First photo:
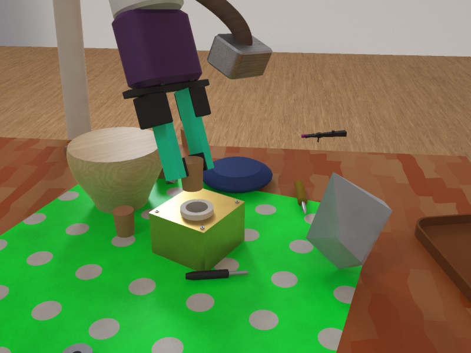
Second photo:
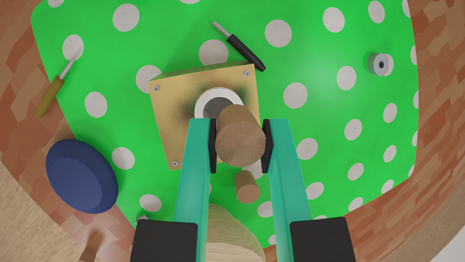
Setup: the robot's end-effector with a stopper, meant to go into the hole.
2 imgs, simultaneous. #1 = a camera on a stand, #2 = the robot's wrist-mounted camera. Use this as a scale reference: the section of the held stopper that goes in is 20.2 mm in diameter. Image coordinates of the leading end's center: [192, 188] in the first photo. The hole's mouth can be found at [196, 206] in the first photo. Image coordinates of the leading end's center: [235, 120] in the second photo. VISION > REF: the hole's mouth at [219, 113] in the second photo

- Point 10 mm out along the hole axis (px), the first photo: [196, 197]
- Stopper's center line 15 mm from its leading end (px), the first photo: [191, 172]
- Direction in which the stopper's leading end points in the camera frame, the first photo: [0.01, 0.93, 0.37]
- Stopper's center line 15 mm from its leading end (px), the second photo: [238, 132]
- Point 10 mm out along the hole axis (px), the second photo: [220, 118]
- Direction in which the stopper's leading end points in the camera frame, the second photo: [-0.07, -0.41, 0.91]
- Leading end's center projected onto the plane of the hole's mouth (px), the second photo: [230, 108]
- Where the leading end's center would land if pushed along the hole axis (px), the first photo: [193, 210]
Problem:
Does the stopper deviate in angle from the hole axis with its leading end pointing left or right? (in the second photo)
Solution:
Right
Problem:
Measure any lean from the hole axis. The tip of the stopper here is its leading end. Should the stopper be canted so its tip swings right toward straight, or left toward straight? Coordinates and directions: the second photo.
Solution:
Left
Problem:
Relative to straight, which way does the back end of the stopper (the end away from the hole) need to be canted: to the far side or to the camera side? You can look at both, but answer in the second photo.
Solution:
Camera side
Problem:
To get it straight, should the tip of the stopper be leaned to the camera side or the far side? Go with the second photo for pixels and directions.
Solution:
Lean it 2° to the far side.
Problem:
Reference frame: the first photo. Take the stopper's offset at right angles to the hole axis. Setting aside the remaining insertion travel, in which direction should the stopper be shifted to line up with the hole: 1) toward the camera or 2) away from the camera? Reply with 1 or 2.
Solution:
2
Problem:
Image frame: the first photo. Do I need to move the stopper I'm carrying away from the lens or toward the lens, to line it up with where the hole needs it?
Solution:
I need to move it away from the lens.
